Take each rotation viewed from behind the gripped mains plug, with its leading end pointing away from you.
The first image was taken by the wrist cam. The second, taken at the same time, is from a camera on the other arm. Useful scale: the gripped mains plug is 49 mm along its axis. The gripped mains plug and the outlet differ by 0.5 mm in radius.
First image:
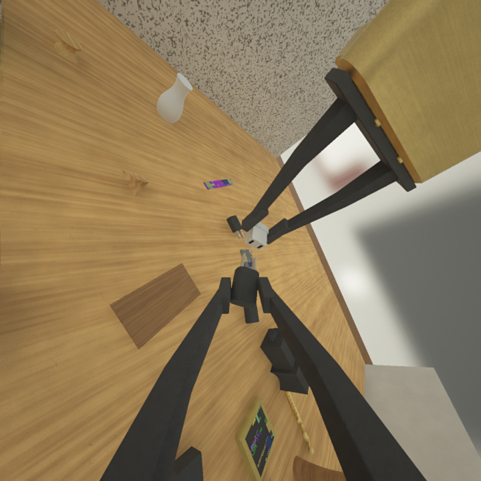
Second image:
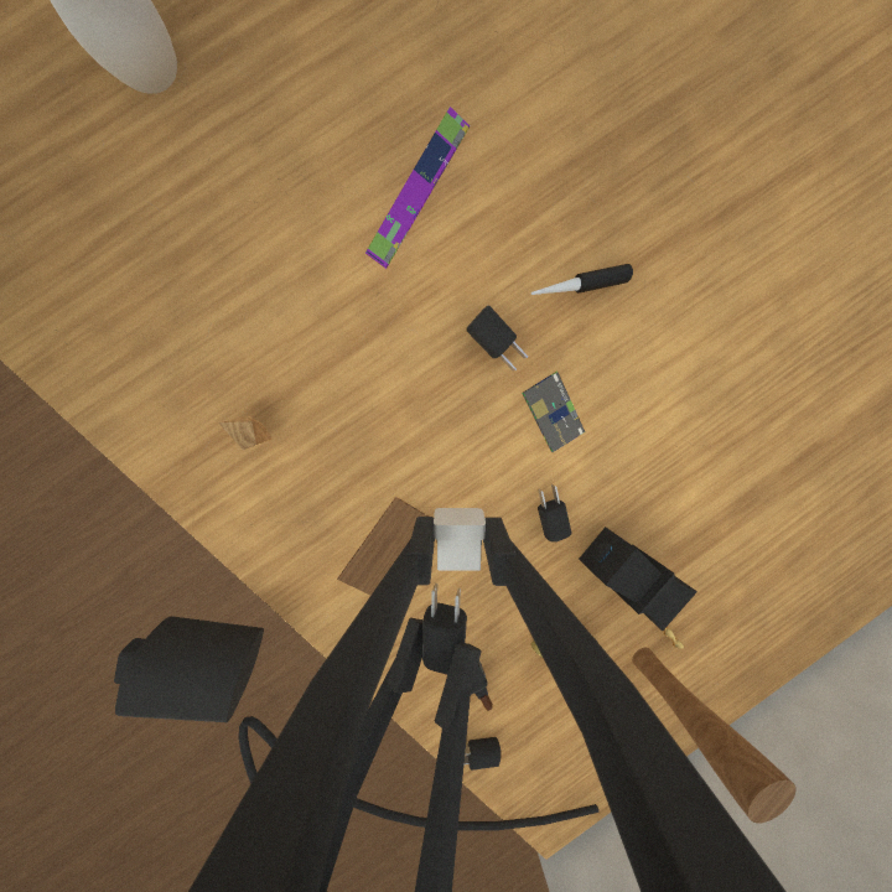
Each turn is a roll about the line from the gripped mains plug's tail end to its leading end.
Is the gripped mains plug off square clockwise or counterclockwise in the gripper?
Clockwise

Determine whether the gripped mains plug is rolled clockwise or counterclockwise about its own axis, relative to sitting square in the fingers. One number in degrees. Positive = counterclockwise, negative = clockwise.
-22.9

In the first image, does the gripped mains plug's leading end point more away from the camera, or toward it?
Away
